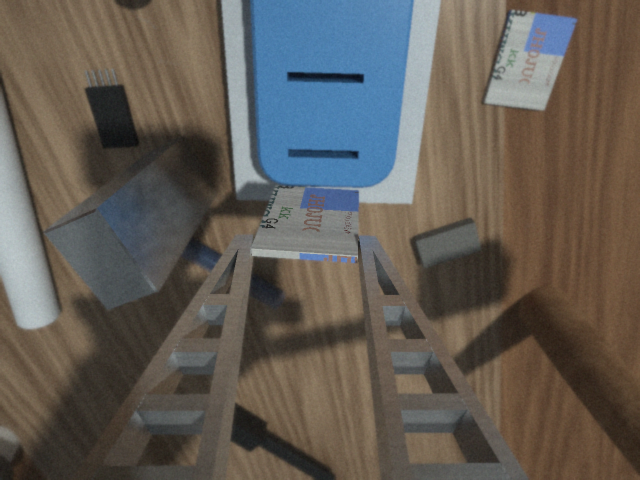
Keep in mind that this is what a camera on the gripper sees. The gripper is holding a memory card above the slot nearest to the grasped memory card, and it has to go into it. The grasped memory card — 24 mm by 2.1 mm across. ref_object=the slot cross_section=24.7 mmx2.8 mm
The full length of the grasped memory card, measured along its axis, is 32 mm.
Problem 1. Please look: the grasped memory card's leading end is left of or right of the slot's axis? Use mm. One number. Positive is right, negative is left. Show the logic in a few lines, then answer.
Leading end at [317, 190], slot at [323, 154]
Gap along the axis ≈ 29.6 mm
Pushed straight in, it lands at [317, 160]
Its miss has a component of 5.6 px left
Scale that way ≈ 2.85 px/mm
Offset = 5.6 / 2.85 = 2.0 mm
So: -2.0
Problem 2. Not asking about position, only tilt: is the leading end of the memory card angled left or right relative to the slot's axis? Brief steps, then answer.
Leading end at [317, 190]
30 mm back along its center line: [304, 251]
If it were straight, that would be at [316, 239]
The difference has a component of 11.4 px left
At about 4.44 px/mm, that's 11.4 / 4.44 = 2.6 mm
Its back end leans asin(2.6 / 30) = 5° that way, so its leading end points right
So: Right
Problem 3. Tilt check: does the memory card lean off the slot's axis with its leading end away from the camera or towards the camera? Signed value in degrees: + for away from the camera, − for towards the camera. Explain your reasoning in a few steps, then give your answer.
Leading end at [317, 190]
30 mm back along its center line: [304, 251]
If it were straight, that would be at [316, 239]
The difference has a component of 12.1 px away from the camera
At about 3.89 px/mm, that's 12.1 / 3.89 = 3.1 mm
Its back end leans asin(3.1 / 30) = 6° that way, so its leading end points towards the camera
So: -6
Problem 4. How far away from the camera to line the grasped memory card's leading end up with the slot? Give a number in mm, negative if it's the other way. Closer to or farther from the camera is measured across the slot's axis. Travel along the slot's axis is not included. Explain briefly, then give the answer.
Leading end at [317, 190], slot at [323, 154]
Gap along the axis ≈ 29.6 mm
Pushed straight in, it lands at [317, 160]
Its miss has a component of 6.2 px away from the camera
Scale that way ≈ 2.79 px/mm
Offset = 6.2 / 2.79 = 2.2 mm
So: -2.2
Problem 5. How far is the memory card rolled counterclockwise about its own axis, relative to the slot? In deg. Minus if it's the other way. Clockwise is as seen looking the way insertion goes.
0
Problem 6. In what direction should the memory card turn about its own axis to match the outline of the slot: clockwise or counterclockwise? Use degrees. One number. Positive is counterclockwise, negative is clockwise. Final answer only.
0
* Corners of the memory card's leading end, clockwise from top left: [275, 185], [359, 189], [358, 196], [275, 191]
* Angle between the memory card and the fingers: 11 degrees
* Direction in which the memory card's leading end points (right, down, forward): [0.09, -0.56, 0.83]
